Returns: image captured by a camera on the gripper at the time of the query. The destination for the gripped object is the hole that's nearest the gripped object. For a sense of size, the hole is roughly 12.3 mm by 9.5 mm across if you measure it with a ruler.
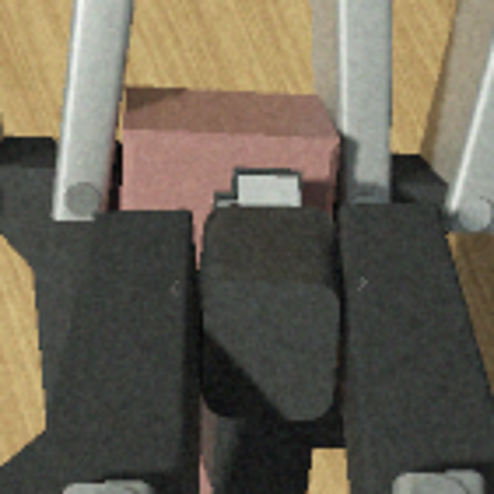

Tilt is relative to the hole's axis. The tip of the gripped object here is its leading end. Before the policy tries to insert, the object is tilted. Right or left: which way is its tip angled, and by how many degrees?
Right, 5 degrees
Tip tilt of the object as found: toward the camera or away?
As found, the tip is tilted 2° away from the camera.
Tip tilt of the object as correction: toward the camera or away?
As correction, the tip should be tilted 2° toward the camera.
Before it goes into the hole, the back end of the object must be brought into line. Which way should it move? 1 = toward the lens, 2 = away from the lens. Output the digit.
2
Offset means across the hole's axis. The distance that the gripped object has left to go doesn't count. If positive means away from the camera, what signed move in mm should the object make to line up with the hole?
+4.5 mm
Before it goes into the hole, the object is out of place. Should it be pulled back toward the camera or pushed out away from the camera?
Pushed out
